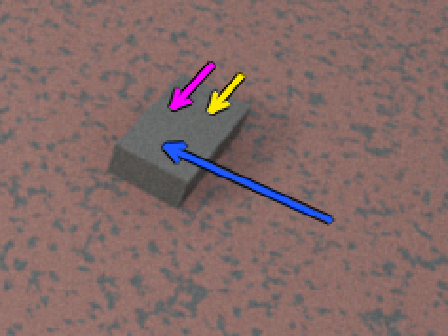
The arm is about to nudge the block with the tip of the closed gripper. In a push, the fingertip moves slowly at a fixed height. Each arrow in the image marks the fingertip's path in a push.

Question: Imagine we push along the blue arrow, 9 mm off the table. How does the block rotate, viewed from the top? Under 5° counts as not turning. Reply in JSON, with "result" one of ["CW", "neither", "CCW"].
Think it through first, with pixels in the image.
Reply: The push goes from [329, 220] to [166, 146].
In the image, it goes mostly left.
The center of mass is at [179, 138]. Projected to the push's height, it's at [181, 133].
The push's line passes below the center of mass.
Pushing left, below the center of mass, turns it clockwise.
Answer: {"result": "CW"}
